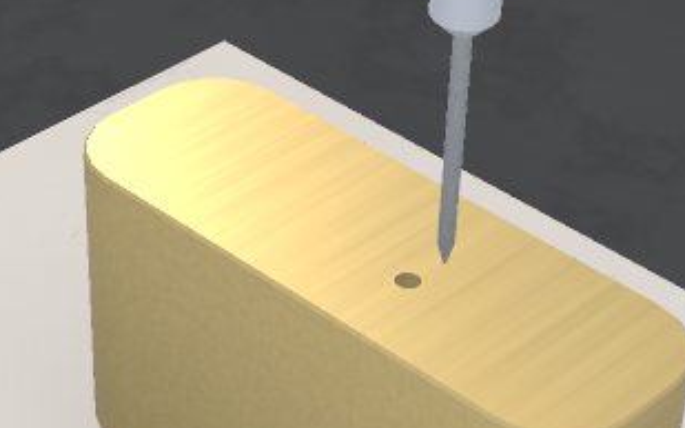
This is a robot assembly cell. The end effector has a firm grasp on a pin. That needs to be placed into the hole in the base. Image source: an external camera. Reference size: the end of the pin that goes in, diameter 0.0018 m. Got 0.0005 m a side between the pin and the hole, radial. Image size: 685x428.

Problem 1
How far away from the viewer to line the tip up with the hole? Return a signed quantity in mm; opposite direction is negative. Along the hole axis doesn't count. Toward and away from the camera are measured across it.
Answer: -1.2
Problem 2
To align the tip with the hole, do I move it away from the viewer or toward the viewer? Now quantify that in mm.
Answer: 1.2 mm toward
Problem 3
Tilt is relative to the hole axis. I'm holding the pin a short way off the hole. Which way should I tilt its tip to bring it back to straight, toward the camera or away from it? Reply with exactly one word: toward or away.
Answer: toward
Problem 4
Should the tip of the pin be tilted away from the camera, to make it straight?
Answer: No
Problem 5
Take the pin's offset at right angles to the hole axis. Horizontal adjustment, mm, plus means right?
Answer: -3.6 mm
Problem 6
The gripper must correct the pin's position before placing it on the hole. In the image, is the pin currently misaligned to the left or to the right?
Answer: To the right
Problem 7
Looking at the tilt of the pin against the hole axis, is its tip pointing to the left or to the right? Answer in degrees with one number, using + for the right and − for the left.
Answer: 0
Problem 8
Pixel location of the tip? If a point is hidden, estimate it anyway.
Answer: (444, 263)
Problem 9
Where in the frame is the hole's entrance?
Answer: (407, 280)
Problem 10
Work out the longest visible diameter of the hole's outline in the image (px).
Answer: 27
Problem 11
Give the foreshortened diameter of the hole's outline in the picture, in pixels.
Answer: 16
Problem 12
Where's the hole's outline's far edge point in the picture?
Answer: (408, 272)
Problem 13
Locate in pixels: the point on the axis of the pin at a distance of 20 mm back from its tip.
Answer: (457, 101)
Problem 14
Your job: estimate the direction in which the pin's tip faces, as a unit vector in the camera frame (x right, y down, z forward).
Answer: [-0.01, 0.74, 0.67]
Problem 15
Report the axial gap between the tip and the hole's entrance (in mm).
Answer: 1.6
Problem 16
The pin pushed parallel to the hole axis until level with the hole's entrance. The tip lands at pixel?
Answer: (443, 276)
